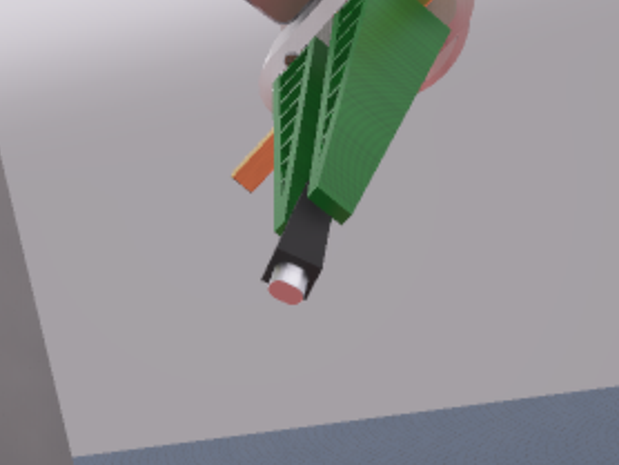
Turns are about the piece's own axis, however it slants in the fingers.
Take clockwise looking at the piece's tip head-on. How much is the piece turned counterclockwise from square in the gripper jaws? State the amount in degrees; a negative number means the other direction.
16
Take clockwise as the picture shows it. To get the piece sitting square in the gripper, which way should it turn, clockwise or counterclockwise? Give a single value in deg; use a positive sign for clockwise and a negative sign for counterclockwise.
16
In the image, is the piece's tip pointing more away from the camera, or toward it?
Toward
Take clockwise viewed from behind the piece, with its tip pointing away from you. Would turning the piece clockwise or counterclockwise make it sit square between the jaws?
Counterclockwise
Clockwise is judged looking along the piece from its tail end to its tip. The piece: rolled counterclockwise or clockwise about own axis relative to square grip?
Clockwise
